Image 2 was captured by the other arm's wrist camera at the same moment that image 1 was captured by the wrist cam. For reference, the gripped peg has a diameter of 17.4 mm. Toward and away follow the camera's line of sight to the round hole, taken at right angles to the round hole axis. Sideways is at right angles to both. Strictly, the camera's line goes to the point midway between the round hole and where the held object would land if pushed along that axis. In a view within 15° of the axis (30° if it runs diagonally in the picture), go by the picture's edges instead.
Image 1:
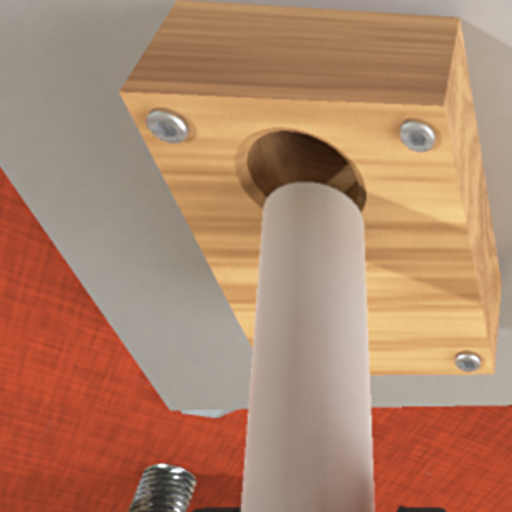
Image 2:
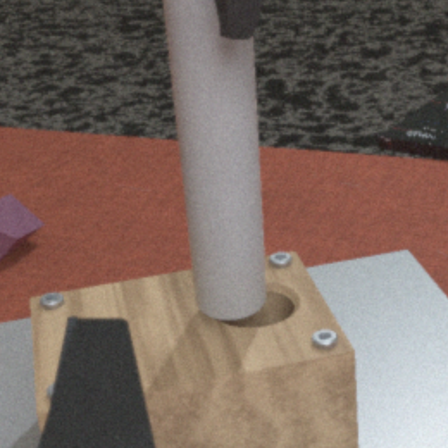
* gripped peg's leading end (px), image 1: (314, 220)
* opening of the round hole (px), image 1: (302, 181)
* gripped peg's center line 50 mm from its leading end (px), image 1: (311, 414)
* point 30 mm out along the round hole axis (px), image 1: (267, 286)
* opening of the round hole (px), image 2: (255, 303)
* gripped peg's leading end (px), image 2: (231, 296)
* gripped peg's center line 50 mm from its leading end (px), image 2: (216, 115)
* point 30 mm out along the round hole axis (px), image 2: (245, 193)
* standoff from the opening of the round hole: 4 mm
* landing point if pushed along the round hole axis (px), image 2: (232, 310)
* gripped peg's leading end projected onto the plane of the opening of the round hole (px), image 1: (318, 208)
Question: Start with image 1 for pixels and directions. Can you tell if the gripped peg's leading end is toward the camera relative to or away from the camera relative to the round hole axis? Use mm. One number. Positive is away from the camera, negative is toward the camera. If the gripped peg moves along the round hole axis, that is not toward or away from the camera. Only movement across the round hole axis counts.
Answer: +5
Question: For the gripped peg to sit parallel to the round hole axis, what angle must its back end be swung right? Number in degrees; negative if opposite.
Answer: -8
